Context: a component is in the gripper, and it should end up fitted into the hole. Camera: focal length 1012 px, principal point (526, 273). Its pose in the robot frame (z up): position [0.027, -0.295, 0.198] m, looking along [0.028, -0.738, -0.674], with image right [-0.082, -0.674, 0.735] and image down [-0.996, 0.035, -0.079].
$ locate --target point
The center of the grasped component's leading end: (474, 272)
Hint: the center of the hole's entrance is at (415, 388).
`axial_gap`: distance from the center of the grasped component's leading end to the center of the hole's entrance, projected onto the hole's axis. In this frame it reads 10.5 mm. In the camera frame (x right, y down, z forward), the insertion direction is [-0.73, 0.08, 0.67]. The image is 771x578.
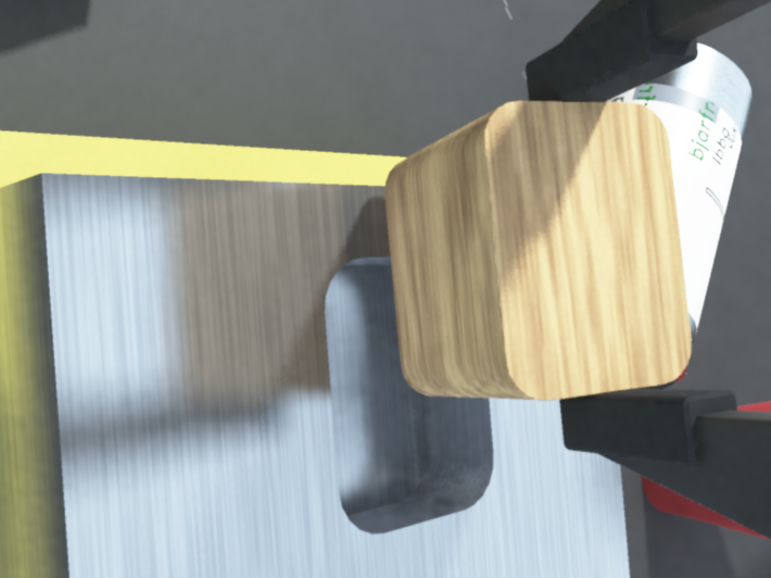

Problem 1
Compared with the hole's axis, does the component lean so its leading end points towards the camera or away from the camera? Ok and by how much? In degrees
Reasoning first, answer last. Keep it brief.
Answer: If it were straight, the component would be seen about 45° from end-on
It's seen about 25° from end-on
Its back end leans 45 - 25 = 20° towards the camera, so its leading end points away from the camera
Answer: away, 20°
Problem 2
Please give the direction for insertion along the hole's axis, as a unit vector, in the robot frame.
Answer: [0.00, 0.00, -1.00]
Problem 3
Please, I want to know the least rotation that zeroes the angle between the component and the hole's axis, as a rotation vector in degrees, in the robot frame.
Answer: [20, -2, 0]
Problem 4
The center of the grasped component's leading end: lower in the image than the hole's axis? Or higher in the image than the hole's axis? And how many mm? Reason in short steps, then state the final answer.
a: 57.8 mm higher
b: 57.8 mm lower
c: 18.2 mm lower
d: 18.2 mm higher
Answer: Leading end at (474, 272), hole at (415, 388)
Gap along the axis ≈ 10.5 mm
Pushed straight in, it lands at (430, 277)
Its miss has a component of 109.9 px up in the image
Scale that way ≈ 6.04 px/mm
Offset = 109.9 / 6.04 = 18.2 mm
Answer: d
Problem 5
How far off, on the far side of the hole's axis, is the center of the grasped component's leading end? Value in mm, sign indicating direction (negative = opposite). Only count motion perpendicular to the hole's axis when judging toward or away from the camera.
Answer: 4.7
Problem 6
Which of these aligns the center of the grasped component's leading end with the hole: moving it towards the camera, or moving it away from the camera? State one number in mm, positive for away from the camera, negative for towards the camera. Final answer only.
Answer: -4.7
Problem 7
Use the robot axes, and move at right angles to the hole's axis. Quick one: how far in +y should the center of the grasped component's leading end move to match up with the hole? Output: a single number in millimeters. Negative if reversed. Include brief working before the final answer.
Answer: Move down in the image ≈ 18.2 mm, along [-1.00, 0.03, 0.00]
Move away from the camera ≈ -4.7 mm, along [-0.03, -1.00, 0.00]
y: 18.2 × 0.03 + -4.7 × -1.0 = 5.2 mm
Answer: 5.2
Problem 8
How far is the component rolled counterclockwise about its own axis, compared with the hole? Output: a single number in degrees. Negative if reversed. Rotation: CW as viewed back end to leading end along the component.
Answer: 0
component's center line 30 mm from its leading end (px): (566, 251)
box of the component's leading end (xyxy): [381, 155, 561, 400]
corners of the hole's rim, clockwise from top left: (320, 259), (477, 254), (497, 500), (342, 545)
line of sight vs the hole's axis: 41°
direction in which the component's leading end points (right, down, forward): [-0.46, 0.09, 0.88]
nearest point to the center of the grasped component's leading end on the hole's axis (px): (459, 388)
